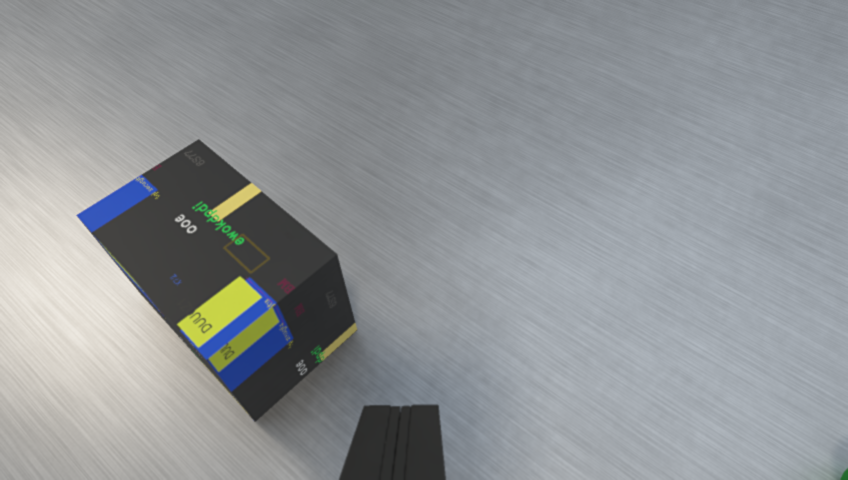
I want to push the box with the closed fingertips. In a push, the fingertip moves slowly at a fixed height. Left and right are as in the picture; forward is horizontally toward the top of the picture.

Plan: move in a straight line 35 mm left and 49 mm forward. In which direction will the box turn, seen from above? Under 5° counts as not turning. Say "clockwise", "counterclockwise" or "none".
counterclockwise

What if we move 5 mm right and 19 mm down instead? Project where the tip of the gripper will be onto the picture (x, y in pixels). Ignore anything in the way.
(425, 459)
